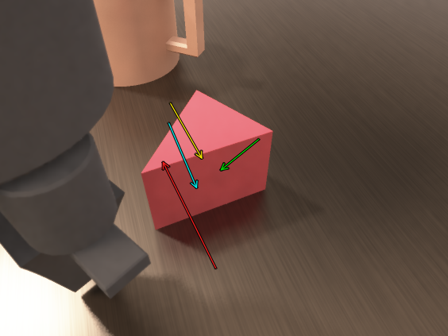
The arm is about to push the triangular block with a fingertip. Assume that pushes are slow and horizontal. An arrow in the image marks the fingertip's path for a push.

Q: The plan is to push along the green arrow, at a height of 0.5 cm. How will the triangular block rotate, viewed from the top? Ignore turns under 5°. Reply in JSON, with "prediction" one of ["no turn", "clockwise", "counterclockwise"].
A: {"prediction": "no turn"}
